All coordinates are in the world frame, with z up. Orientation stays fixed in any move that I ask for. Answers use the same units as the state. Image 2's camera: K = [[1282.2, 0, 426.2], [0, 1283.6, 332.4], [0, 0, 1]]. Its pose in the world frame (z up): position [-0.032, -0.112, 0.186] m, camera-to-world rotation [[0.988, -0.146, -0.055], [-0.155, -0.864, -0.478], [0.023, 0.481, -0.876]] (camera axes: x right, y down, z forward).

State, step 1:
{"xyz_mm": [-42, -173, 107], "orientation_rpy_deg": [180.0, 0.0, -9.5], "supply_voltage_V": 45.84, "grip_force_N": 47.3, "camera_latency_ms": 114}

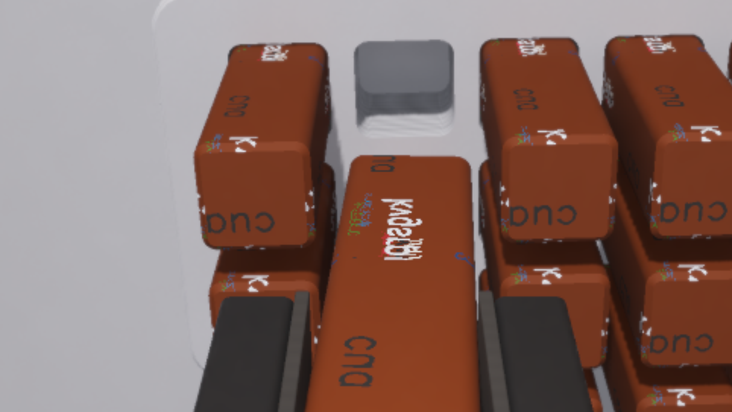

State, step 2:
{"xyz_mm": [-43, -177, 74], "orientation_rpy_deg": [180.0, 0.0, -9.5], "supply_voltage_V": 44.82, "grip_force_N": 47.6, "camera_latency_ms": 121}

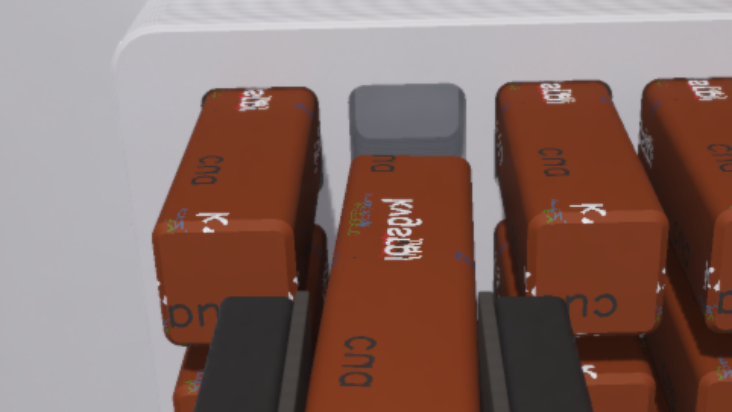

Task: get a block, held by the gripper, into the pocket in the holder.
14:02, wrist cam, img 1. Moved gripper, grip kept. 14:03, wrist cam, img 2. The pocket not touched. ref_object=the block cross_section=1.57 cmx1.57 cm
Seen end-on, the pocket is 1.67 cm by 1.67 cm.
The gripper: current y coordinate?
-177 mm
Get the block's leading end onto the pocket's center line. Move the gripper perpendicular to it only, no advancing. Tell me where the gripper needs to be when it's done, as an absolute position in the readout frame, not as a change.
[-43, -175, 74]
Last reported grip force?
47.6 N
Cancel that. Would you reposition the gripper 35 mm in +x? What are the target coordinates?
[-8, -177, 74]
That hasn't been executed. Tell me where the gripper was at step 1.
[-42, -173, 107]
